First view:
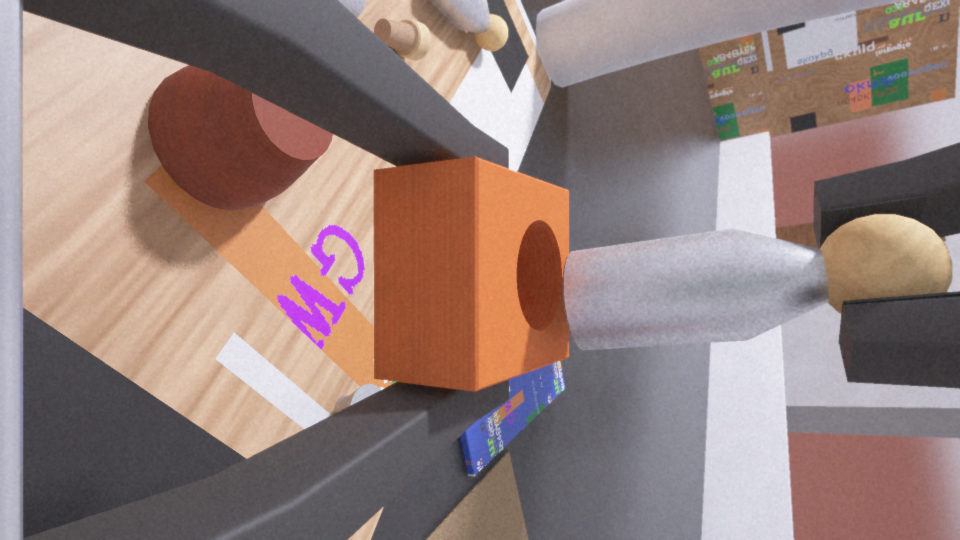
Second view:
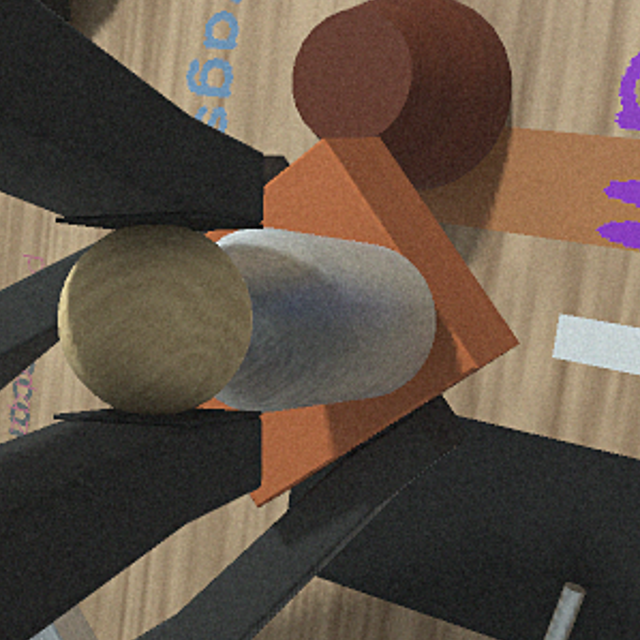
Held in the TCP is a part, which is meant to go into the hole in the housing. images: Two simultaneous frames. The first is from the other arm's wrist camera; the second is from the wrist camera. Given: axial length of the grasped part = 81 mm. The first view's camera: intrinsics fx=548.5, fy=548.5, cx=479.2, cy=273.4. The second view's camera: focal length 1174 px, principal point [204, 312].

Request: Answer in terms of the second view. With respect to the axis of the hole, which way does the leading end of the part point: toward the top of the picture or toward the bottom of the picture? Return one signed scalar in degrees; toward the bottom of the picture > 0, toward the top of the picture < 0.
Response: 8
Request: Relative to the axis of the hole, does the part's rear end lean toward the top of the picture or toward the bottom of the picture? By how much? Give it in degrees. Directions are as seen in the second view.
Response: up, 8°
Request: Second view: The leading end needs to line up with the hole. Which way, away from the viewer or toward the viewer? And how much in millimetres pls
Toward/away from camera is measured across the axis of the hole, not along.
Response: away, 11.8 mm
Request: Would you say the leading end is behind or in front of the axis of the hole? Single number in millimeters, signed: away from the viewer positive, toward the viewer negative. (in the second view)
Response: -11.8
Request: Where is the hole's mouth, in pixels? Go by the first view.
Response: [541, 275]
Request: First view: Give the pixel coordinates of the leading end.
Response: [578, 300]
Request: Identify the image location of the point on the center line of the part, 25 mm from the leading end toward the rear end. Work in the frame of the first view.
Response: [673, 290]
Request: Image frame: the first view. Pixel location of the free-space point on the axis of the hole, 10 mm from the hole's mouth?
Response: [577, 275]
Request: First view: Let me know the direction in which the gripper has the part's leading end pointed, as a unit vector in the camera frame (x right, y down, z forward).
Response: [-0.89, 0.12, 0.44]
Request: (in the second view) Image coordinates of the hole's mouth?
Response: [313, 314]
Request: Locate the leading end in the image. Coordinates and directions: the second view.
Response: [362, 320]
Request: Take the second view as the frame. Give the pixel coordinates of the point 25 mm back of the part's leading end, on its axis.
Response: [302, 320]
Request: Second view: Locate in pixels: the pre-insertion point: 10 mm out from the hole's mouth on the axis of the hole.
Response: [290, 322]
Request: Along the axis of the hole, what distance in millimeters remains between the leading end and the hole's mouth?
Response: 6.4 mm
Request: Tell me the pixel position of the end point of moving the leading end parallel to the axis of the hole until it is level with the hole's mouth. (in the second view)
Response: [375, 316]
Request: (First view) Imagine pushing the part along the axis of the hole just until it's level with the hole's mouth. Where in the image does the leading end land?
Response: [556, 299]
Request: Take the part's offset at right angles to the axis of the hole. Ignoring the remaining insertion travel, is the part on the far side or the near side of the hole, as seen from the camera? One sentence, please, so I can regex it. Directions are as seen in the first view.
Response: It is on the far side.
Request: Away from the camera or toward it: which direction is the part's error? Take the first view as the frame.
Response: Away from the camera.
